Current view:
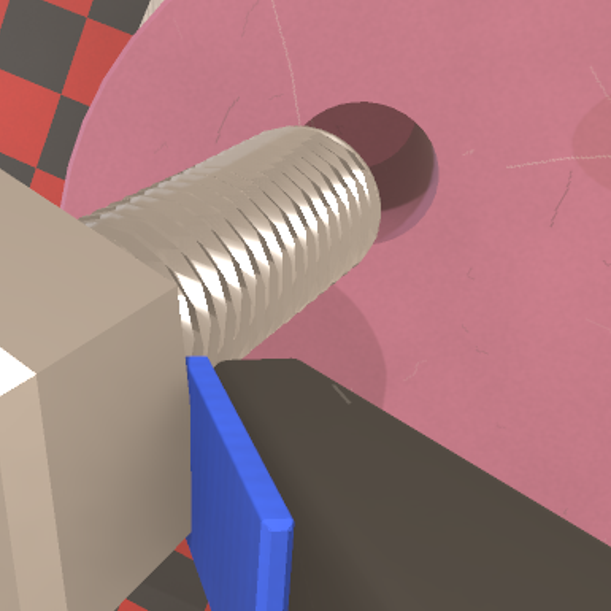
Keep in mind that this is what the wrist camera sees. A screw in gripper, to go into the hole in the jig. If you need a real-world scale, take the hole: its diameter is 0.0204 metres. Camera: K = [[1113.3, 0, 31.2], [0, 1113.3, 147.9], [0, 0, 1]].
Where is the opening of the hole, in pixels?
(360, 174)
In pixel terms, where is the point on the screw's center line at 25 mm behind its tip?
(212, 259)
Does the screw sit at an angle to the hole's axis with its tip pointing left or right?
Right
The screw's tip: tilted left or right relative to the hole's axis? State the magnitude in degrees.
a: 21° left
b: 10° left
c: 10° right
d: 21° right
d
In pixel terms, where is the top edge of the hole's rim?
(365, 101)
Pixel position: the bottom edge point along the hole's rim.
(354, 244)
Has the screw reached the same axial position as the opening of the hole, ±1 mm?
No
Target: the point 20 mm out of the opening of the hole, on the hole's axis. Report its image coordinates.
(364, 218)
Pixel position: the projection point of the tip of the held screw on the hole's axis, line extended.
(363, 214)
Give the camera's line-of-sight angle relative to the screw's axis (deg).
27
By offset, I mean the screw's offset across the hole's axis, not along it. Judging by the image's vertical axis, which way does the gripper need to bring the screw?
Down
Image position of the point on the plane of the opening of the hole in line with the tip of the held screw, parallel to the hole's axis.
(307, 163)
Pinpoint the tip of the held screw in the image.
(304, 201)
